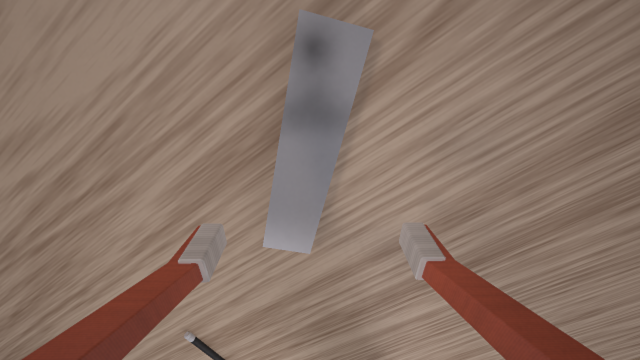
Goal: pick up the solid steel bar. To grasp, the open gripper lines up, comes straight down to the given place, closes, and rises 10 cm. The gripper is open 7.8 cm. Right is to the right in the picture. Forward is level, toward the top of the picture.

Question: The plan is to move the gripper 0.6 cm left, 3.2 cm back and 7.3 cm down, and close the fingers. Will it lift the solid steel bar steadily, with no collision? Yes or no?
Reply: No

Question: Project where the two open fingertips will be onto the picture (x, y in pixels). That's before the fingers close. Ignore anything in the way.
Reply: (256, 202) and (355, 201)

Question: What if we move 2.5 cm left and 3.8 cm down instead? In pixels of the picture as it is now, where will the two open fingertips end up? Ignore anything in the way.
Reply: (203, 190) and (336, 189)

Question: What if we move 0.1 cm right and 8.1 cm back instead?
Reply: (252, 336) and (380, 334)
